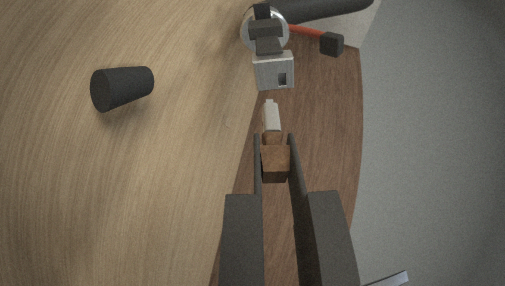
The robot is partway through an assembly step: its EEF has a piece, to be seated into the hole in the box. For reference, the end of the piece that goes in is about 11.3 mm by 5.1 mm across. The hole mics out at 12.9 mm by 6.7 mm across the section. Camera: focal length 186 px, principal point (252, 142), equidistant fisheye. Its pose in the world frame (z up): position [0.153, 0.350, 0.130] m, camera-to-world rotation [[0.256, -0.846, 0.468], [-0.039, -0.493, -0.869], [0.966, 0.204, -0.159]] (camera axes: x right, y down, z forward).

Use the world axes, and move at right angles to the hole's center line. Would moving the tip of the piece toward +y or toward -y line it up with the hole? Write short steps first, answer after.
Move to the right ≈ 13.3 mm, along [0.28, 0.17, 0.95]
Move further from the camera ≈ 0.2 mm, along [-0.07, -0.98, 0.19]
y: 13.3 × 0.17 + 0.2 × -0.98 = 2.1 mm
=> +y
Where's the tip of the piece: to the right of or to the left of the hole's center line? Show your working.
Tip at (269, 104), hole at (282, 79)
Gap along the axis ≈ 29.4 mm
Pushed straight in, it lands at (266, 82)
Its miss has a component of 15.6 px to the left
Scale that way ≈ 1.17 px/mm
Offset = 15.6 / 1.17 = 13.3 mm
=> Left
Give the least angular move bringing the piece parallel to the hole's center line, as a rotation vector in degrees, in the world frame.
[0, 0, 0]
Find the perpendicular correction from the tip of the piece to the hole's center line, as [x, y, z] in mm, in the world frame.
[3.7, 2.0, 12.6]
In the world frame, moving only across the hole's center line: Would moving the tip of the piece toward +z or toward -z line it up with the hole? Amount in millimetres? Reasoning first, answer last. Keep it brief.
Move to the right ≈ 13.3 mm, along [0.28, 0.17, 0.95]
Move further from the camera ≈ 0.2 mm, along [-0.07, -0.98, 0.19]
z: 13.3 × 0.95 + 0.2 × 0.19 = 12.7 mm
=> 12.7 mm +z
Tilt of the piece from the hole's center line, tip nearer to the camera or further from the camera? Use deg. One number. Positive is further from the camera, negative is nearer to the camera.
0
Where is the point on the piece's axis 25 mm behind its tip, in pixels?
(271, 130)
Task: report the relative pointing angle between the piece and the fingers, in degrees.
11
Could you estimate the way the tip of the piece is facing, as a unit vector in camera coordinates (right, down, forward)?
[0.00, -0.81, 0.59]
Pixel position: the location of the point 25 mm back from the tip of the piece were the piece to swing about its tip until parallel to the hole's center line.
(271, 130)
